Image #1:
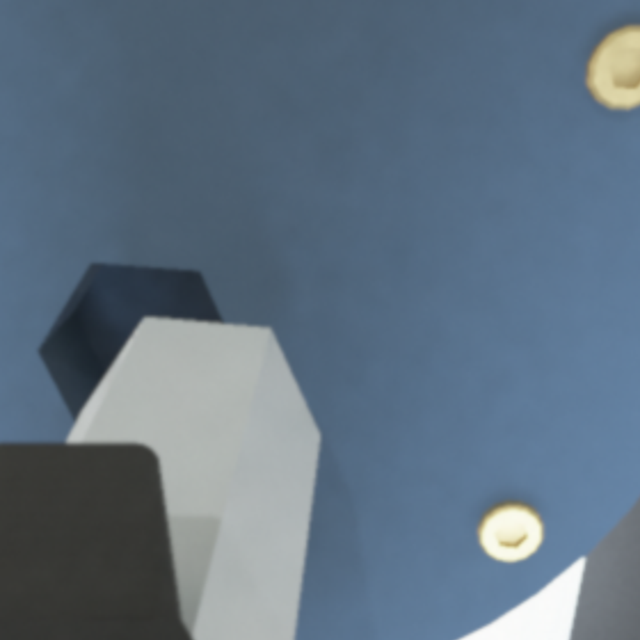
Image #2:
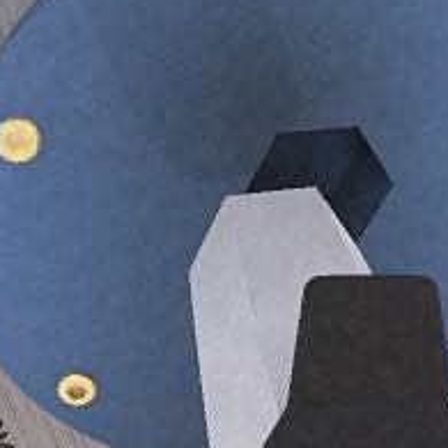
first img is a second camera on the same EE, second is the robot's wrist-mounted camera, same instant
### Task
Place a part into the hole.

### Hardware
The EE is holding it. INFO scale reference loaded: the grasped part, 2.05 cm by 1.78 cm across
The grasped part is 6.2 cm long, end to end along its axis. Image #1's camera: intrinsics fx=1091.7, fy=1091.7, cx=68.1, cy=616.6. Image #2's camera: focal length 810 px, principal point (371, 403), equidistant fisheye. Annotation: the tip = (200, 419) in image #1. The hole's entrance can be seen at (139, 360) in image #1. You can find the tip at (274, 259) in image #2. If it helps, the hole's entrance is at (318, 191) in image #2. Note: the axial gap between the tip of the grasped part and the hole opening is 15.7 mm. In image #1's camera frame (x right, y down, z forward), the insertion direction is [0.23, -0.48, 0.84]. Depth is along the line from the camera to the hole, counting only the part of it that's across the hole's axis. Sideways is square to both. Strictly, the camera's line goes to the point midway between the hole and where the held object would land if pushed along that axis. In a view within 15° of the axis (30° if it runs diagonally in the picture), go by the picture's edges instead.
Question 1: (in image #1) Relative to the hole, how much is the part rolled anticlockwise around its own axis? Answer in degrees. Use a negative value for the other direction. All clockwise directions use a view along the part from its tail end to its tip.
0
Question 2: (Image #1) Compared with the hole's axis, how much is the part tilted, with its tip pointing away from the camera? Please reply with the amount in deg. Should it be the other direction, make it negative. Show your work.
If it were straight, the part would be seen about 20° from end-on
It's seen about 26° from end-on
Its tail end leans 26 - 20 = 6° further from the camera, so its tip points nearer to the camera
=> -6
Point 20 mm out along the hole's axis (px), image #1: (97, 428)
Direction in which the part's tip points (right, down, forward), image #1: [0.24, -0.57, 0.78]
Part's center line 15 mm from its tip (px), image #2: (294, 320)
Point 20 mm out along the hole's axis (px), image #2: (349, 268)
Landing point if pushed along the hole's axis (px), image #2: (258, 198)
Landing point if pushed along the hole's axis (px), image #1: (221, 366)
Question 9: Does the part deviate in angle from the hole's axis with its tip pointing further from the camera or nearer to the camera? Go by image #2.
Further
